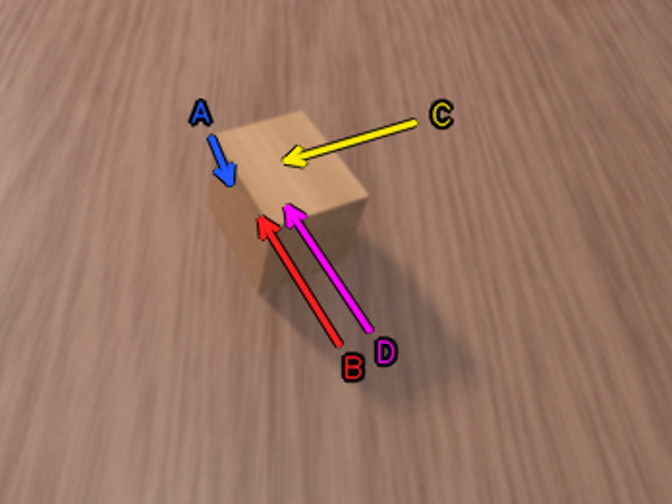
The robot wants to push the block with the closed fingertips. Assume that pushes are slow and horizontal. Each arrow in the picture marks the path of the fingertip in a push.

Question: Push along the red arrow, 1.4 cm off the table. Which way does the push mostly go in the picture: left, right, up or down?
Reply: up

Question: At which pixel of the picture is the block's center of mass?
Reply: (280, 200)

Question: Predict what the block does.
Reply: It slides, and turns clockwise by about 20° (seen from above).
